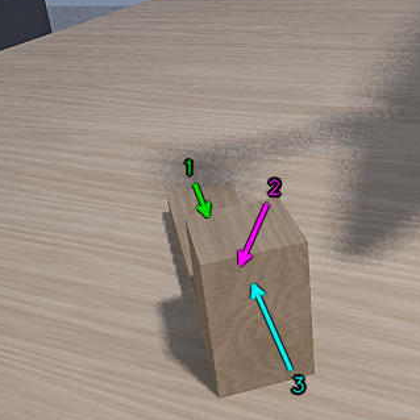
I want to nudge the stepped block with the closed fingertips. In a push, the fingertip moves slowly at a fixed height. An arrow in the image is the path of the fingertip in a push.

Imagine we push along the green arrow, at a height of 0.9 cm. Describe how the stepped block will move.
It slides along with almost no turn.
